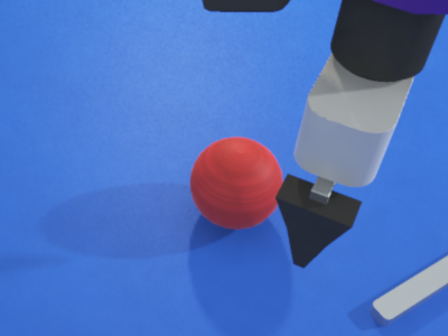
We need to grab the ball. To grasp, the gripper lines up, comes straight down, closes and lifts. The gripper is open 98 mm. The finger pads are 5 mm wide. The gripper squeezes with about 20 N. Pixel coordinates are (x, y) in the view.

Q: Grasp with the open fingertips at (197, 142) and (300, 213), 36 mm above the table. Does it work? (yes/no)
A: yes
